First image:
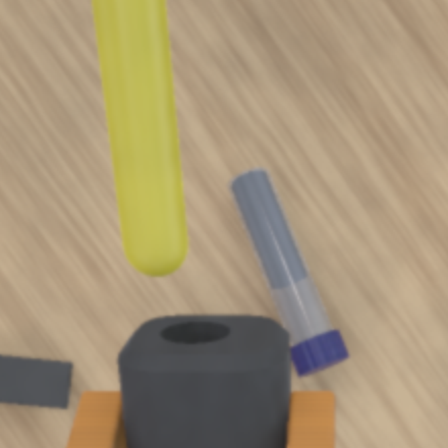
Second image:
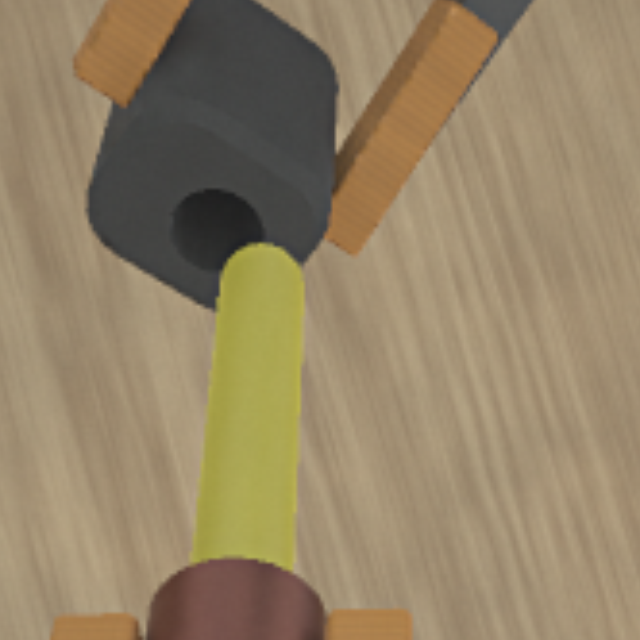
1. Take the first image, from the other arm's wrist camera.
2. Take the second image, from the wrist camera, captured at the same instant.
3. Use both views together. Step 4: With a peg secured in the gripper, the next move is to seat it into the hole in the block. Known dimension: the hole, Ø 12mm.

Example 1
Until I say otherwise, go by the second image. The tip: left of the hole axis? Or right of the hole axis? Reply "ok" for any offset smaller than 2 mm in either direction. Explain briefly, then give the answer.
Tip at (264, 264), hole at (216, 231)
Gap along the axis ≈ 11.3 mm
Pushed straight in, it lands at (269, 217)
Its miss has a component of 50.3 px right
Scale that way ≈ 7.93 px/mm
Offset = 50.3 / 7.93 = 6.3 mm
So: Right
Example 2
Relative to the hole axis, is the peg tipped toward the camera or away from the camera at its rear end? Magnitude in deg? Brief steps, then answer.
Tip at (264, 264)
50 mm back along its center line: (244, 536)
If it were straight, that would be at (233, 531)
The difference has a component of 3.7 px away from the camera
At about 7.52 px/mm, that's 3.7 / 7.52 = 0.5 mm
Its rear end leans asin(0.5 / 50) = 1° that way, so its tip points toward the camera
So: Away, 1°
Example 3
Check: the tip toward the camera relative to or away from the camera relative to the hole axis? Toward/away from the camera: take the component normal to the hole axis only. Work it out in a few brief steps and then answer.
The second image: tip at (264, 264), hole at (216, 231)
The first image: tip at (159, 275), hole at (195, 332)
Let g be the gap along the axis, d the offset away from the second image's camera, and s the offset to the right in the second image
s ≈ 6.3 mm
In the second image it looks 2.7 mm out along the axis: 0.51 g + 0.86 d - 0.02 s = 2.7
In the first image it looks 9.2 mm out along the axis: 0.95 g + 0.3 d - 0.09 s = 9.2
Solving: g = 11.4 mm, d = -3.5 mm
So: Toward
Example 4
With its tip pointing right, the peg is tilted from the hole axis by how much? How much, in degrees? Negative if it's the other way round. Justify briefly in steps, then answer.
Tip at (264, 264)
50 mm back along its center line: (244, 536)
If it were straight, that would be at (233, 531)
The difference has a component of 11.7 px right
At about 10.06 px/mm, that's 11.7 / 10.06 = 1.2 mm
Its rear end leans asin(1.2 / 50) = 1° that way, so its tip points left
So: -1
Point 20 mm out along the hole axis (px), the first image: (187, 212)
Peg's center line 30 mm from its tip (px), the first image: (136, 69)
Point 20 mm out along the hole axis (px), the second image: (202, 319)
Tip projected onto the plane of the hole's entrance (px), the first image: (164, 343)
